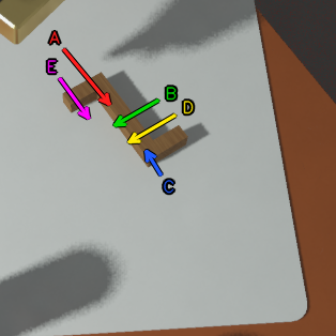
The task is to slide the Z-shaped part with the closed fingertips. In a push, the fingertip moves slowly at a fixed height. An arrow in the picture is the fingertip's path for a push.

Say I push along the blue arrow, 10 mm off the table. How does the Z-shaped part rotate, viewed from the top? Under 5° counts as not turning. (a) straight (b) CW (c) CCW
a
